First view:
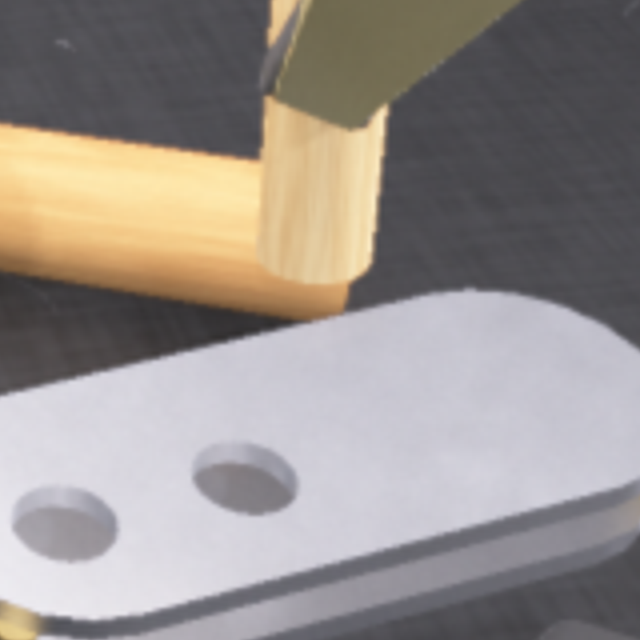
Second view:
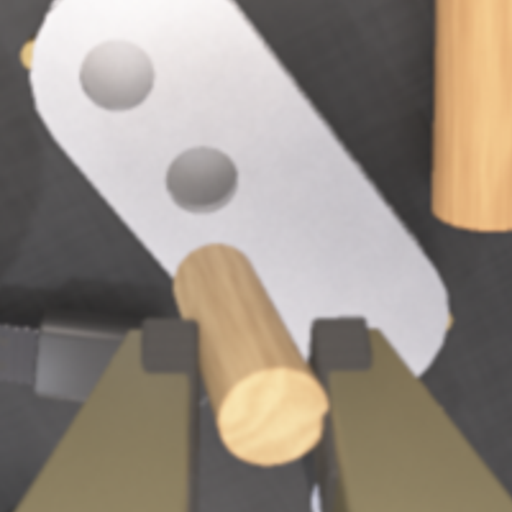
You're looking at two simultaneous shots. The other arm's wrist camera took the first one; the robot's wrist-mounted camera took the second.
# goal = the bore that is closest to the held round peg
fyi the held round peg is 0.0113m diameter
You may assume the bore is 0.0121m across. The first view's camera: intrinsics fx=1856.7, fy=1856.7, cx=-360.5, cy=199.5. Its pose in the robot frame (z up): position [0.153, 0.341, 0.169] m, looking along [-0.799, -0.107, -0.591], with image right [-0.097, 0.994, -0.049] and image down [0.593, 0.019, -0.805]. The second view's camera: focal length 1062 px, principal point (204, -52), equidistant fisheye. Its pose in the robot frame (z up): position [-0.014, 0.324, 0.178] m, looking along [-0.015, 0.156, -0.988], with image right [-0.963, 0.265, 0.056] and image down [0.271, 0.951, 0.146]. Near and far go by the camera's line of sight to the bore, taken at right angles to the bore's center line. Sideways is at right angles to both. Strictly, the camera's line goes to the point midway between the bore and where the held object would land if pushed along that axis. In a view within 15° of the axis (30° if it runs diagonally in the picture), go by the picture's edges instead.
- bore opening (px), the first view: (244, 477)
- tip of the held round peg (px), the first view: (312, 255)
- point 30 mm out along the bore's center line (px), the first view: (285, 274)
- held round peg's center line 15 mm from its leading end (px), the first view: (323, 128)
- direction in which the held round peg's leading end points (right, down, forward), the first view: [0.11, 0.86, 0.49]
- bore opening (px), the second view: (202, 180)
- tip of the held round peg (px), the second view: (214, 281)
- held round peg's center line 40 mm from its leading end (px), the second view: (274, 417)
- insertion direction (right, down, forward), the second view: [-0.06, -0.15, 0.99]
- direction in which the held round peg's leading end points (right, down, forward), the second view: [-0.14, -0.05, 0.99]
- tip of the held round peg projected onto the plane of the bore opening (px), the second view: (201, 193)
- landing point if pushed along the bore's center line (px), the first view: (264, 482)
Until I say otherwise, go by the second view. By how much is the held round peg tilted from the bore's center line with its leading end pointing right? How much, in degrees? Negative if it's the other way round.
-6
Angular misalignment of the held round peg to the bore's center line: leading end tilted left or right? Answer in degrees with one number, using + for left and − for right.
6
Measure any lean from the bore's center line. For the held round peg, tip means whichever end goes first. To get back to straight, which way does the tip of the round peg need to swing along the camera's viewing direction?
Toward the camera
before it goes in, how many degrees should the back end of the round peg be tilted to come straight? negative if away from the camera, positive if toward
-5°
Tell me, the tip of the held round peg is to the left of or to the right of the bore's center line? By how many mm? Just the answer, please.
left, 0.4 mm
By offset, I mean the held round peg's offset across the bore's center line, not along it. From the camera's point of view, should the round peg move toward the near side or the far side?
Toward the near side.
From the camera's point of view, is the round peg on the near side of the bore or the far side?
The far side.
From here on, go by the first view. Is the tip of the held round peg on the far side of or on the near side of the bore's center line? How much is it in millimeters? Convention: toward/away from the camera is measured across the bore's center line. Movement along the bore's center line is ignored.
0.0 mm
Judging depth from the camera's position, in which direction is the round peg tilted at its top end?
Away from the camera's position
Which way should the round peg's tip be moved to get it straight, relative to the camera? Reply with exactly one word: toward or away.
away
